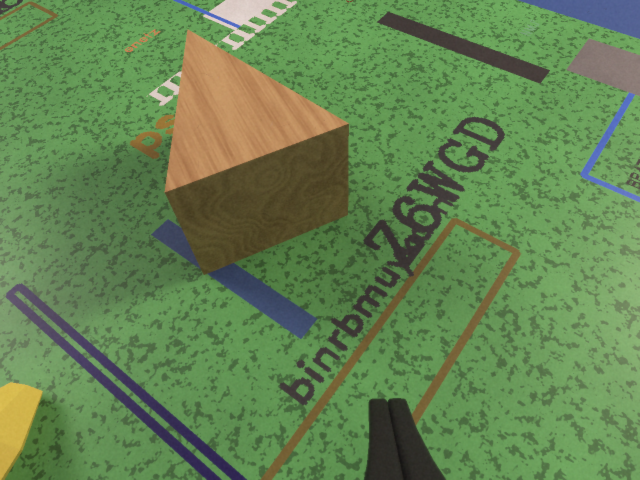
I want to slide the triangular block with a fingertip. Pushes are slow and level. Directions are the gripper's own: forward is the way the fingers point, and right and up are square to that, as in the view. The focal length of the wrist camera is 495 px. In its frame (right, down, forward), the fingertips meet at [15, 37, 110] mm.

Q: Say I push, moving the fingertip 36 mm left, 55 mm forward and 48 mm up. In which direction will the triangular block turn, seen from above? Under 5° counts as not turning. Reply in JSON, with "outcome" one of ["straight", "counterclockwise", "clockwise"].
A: {"outcome": "straight"}
